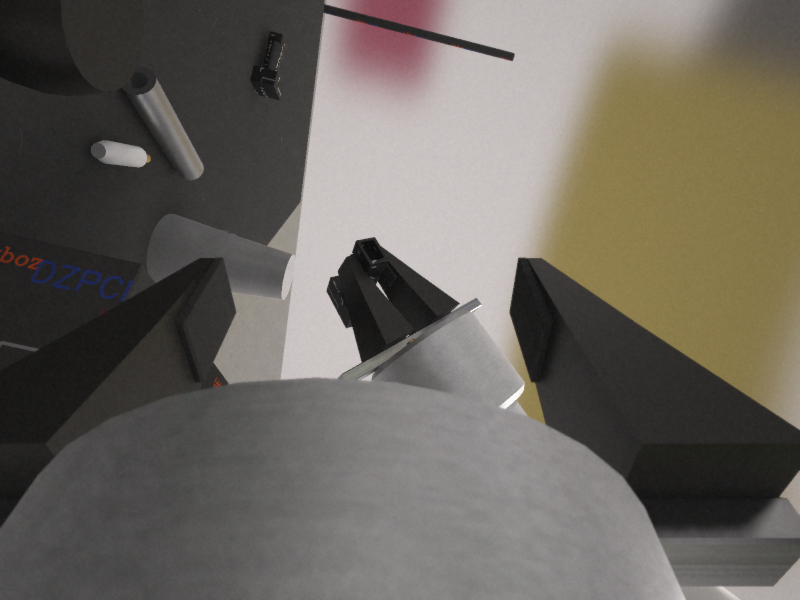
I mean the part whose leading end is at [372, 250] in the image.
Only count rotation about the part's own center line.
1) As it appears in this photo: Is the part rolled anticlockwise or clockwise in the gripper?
Clockwise
